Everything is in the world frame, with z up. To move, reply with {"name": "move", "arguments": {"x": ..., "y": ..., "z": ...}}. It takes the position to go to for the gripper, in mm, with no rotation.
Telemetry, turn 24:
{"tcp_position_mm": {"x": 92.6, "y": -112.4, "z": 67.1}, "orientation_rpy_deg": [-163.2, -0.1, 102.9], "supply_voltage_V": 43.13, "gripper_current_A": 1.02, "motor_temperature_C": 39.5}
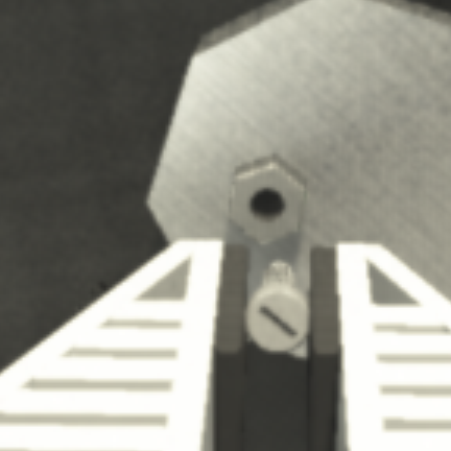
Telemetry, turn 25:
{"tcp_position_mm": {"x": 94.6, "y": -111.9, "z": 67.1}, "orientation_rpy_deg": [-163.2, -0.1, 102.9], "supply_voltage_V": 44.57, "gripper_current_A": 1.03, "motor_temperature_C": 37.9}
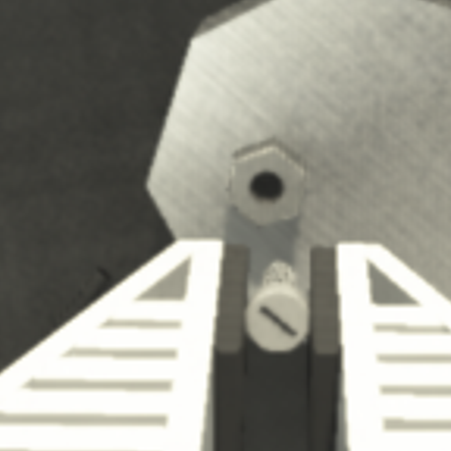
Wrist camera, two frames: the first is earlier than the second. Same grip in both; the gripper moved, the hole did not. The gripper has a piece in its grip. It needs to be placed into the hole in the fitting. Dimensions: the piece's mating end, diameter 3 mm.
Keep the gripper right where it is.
{"name": "move", "arguments": {"x": 94.6, "y": -111.9, "z": 67.1}}
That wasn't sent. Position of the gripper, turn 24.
{"x": 92.6, "y": -112.4, "z": 67.1}
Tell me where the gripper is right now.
{"x": 94.6, "y": -111.9, "z": 67.1}
